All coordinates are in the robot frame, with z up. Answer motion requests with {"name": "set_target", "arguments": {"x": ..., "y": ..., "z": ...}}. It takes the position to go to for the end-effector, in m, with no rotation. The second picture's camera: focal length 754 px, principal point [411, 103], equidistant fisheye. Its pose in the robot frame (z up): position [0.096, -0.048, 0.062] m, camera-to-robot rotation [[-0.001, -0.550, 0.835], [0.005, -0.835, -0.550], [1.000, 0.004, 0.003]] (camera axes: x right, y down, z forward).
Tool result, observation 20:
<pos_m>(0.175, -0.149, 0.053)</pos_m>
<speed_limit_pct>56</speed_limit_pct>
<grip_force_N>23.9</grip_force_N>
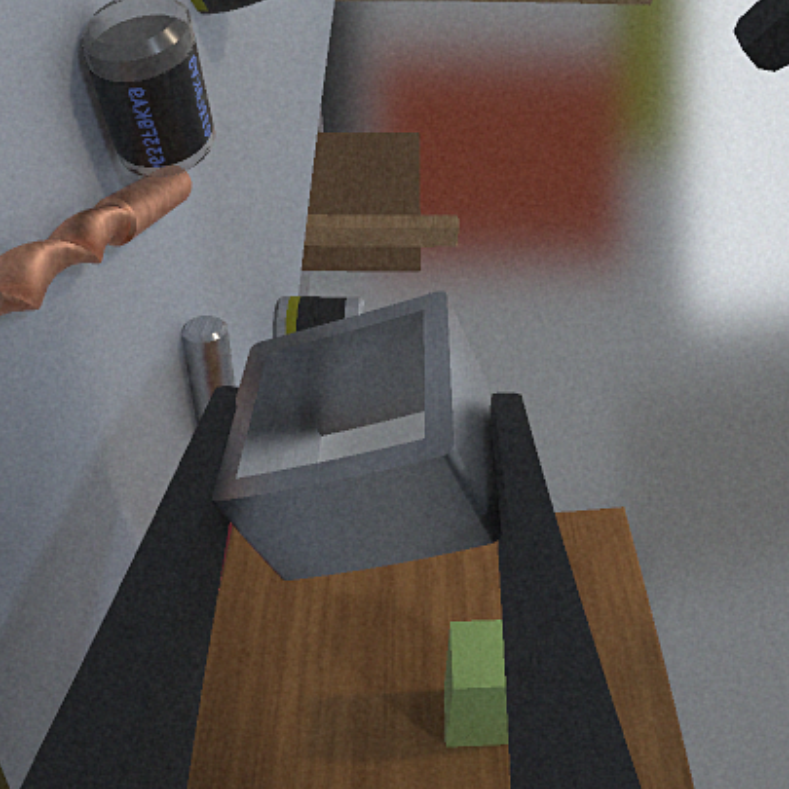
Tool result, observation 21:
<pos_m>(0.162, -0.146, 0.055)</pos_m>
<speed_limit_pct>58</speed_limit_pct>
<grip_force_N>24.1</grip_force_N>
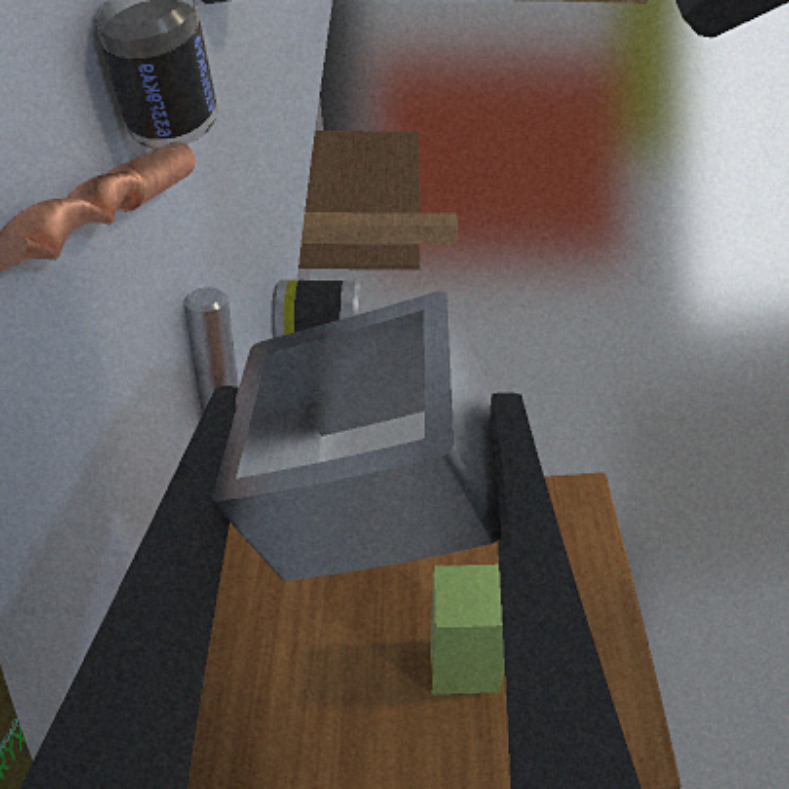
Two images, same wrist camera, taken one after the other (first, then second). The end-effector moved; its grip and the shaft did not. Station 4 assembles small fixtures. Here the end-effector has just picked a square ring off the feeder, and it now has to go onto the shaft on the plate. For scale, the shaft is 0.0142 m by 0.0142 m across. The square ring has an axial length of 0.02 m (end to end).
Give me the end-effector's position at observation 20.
(0.175, -0.149, 0.053)
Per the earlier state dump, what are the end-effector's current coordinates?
(0.162, -0.146, 0.055)
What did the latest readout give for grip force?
24.1 N
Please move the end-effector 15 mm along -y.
{"name": "set_target", "arguments": {"x": 0.162, "y": -0.161, "z": 0.055}}
